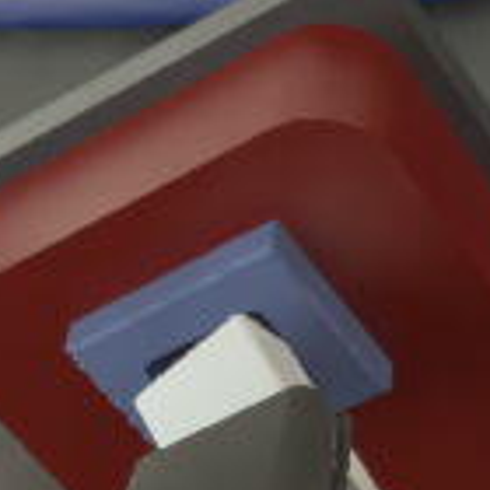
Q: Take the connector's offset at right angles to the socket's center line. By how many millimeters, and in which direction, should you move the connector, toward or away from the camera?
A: 2.3 mm away from the camera
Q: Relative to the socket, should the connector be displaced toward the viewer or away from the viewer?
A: Away from the viewer
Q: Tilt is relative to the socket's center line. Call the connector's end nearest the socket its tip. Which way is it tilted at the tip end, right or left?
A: left
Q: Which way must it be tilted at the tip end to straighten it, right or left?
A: right
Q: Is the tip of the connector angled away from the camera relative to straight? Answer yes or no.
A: no
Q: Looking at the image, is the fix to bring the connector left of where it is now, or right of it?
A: The fix is to bring it right.
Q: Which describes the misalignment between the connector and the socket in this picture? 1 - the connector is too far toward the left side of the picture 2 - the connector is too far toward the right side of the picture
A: 1
